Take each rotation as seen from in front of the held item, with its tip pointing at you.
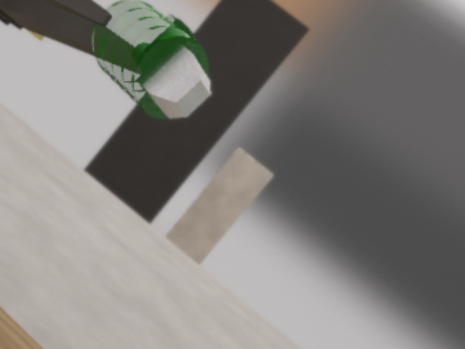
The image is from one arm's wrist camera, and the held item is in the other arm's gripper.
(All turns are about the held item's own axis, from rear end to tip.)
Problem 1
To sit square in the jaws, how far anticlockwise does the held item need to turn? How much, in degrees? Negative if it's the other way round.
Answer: 6
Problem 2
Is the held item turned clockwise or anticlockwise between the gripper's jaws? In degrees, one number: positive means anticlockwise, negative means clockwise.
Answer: -6
